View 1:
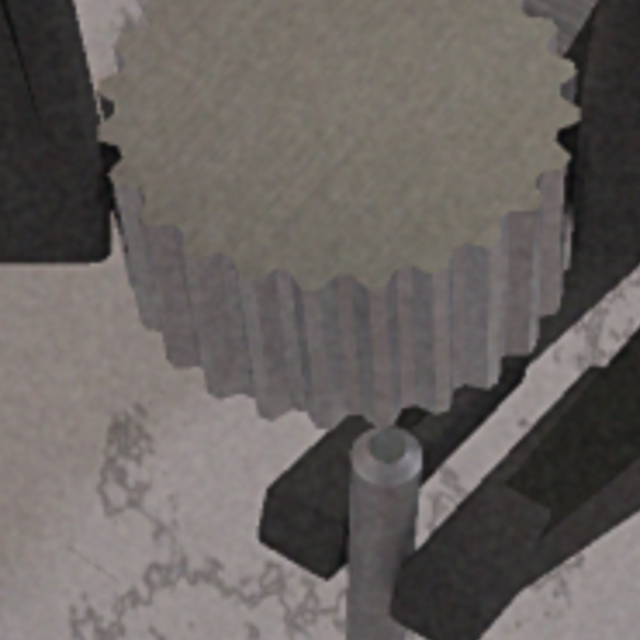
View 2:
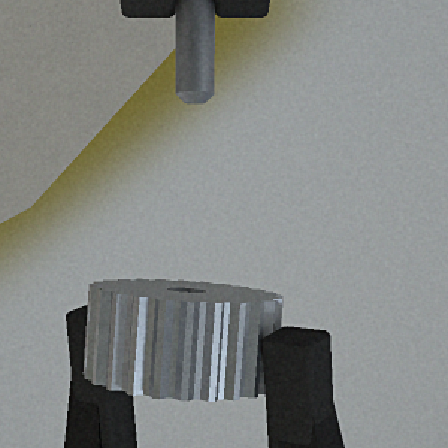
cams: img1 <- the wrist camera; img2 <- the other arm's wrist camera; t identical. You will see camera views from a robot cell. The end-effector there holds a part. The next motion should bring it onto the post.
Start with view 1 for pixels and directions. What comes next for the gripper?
Swing the part's tail end 4° right, pivoting on its leading end. Shift the part 3.7 mm right and 3.6 mm to the far side. Then push it straight on.
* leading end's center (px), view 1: (348, 248)
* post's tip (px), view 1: (387, 446)
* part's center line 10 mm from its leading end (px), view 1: (341, 149)
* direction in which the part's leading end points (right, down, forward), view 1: [0.00, 0.46, 0.89]
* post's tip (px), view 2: (194, 102)
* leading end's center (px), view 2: (186, 290)
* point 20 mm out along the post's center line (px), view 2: (194, 230)
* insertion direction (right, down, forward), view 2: [0.00, -1.00, -0.01]
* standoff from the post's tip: 29.9 mm
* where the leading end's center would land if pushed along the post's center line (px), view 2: (186, 106)
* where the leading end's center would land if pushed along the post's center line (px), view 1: (342, 480)
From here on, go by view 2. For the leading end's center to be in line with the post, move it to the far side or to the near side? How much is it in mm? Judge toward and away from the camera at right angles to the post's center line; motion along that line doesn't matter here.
5.0 mm to the near side
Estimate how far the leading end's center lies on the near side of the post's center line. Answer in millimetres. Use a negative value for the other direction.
-5.0
